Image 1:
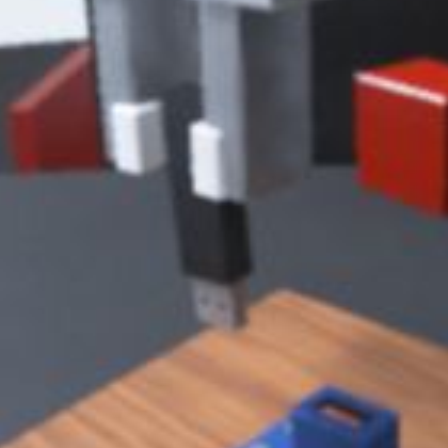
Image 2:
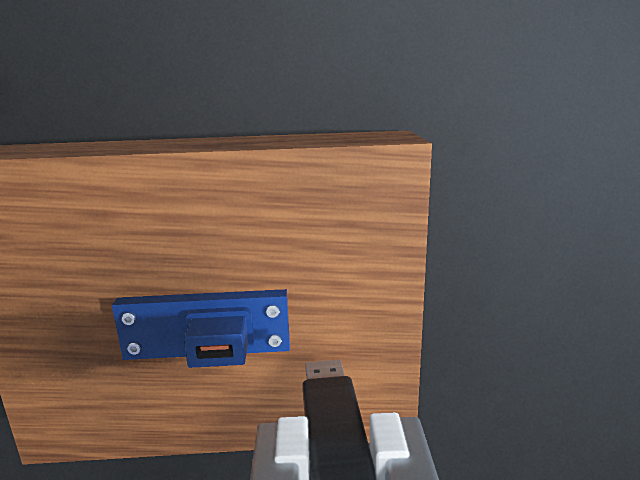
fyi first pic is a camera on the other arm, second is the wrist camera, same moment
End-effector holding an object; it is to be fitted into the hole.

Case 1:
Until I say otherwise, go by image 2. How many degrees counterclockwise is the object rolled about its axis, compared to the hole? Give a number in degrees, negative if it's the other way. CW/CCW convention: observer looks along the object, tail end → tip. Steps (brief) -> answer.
Across its tip, its midline runs from [305, 367] to [340, 364]
Matched to the hole, that would run from [305, 367] to [340, 364]
So it's rolled about 0°
So: 0
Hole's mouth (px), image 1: [344, 411]
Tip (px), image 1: [223, 322]
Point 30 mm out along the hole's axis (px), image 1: [340, 279]
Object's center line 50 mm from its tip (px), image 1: [197, 105]
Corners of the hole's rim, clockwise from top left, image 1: [312, 406], [329, 396], [376, 416], [360, 427]
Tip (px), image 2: [323, 366]
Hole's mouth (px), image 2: [214, 351]
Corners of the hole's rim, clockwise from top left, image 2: [195, 346], [232, 344], [233, 357], [196, 359]
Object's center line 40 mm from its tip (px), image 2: [339, 456]
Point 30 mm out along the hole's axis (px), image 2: [198, 410]
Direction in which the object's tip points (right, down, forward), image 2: [-0.10, -0.35, 0.93]
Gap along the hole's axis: 7.5 mm
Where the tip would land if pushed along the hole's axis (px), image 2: [321, 353]
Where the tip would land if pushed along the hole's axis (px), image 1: [226, 351]
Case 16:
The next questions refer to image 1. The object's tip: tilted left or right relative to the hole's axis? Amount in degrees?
Right, 2°
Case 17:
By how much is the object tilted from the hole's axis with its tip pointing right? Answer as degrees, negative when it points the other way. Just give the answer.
2
